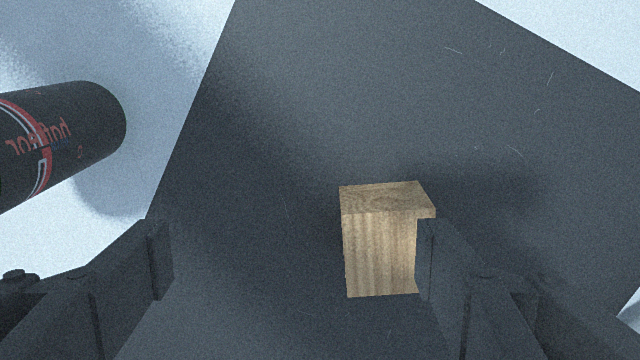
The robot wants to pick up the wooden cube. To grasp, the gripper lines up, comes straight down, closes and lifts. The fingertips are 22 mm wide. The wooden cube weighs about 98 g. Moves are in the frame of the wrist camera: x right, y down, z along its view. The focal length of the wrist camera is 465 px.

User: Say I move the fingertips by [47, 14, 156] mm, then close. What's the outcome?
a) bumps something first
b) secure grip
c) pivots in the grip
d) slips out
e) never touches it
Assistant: b

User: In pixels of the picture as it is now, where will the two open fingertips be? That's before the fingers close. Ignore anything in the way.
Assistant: [315, 235] and [437, 234]

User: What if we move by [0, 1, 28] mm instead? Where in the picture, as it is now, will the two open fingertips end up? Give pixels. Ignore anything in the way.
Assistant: [194, 241] and [400, 241]

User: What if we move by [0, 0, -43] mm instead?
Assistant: [114, 276] and [452, 275]
